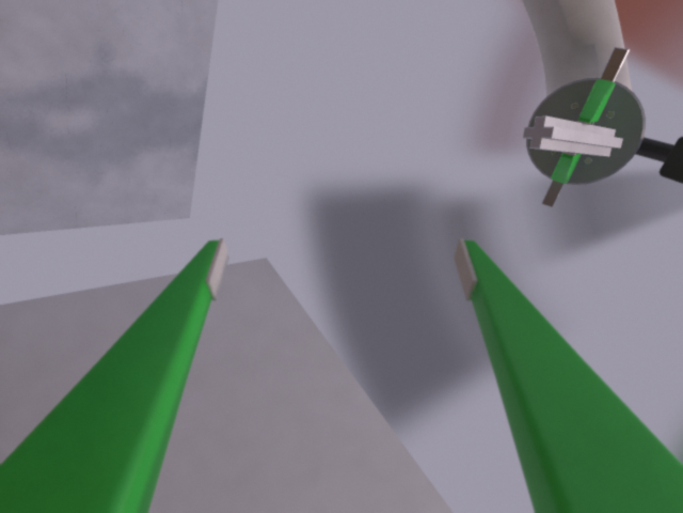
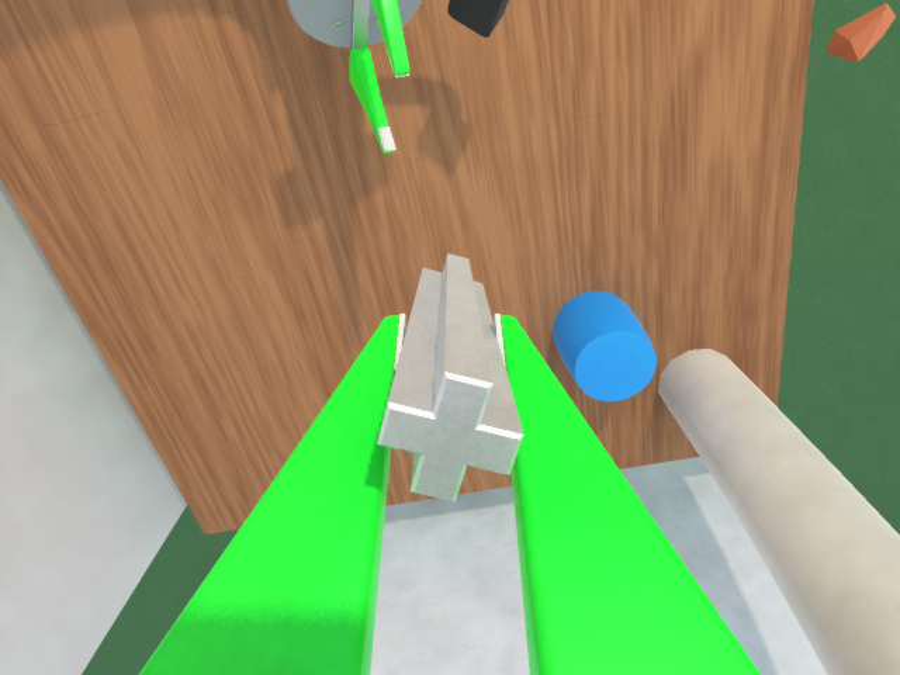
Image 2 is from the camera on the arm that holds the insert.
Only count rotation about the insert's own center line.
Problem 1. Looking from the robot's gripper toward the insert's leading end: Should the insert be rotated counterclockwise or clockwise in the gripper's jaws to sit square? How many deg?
counterclockwise, 15°

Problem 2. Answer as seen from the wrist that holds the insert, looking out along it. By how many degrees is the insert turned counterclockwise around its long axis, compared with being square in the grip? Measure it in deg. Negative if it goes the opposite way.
-15

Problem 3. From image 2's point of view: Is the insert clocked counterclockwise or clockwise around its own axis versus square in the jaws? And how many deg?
clockwise, 15°
